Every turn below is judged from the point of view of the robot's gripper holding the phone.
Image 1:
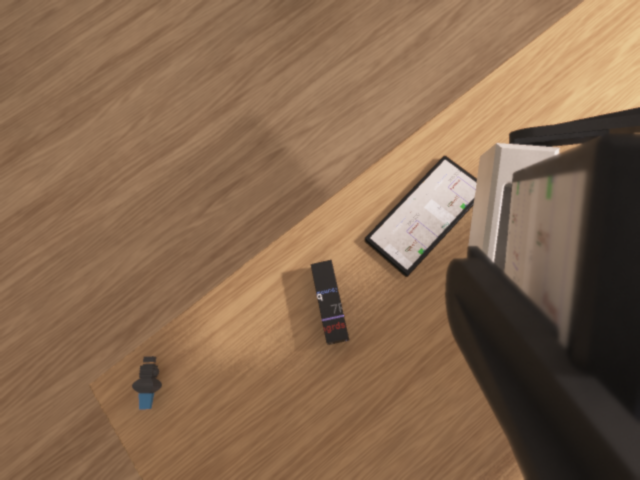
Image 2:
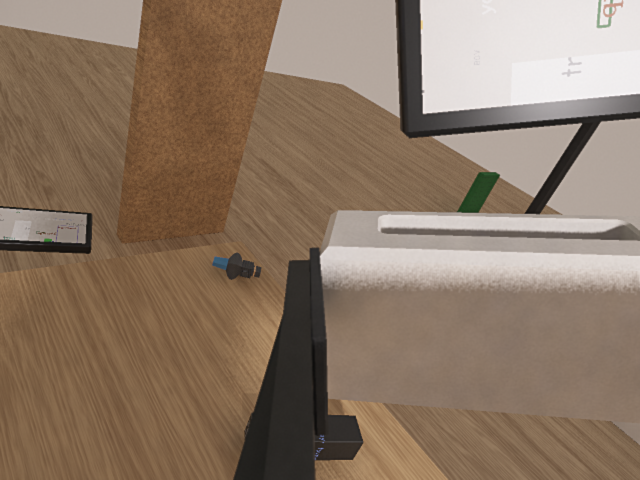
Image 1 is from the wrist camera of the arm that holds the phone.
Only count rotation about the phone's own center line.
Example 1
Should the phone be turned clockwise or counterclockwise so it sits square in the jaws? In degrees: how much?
5° counterclockwise
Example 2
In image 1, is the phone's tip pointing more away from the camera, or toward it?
Away
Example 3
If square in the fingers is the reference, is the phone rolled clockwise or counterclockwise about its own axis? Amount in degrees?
5° clockwise
